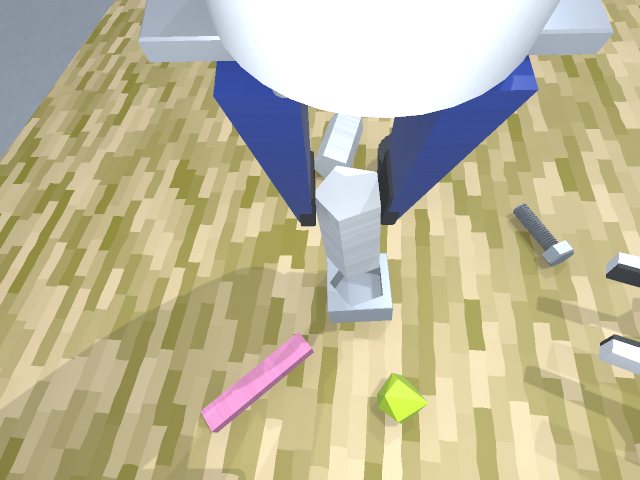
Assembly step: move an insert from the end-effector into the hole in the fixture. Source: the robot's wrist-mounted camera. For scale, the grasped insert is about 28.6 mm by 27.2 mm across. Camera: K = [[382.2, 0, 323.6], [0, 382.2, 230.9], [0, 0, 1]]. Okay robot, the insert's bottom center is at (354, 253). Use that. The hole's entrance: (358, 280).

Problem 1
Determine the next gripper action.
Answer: It's lined up and straight, so guide it straight in.
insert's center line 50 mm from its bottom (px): (349, 195)
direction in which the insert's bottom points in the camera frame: [0.11, 0.53, 0.84]
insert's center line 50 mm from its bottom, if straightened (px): (349, 195)
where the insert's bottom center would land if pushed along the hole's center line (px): (357, 281)
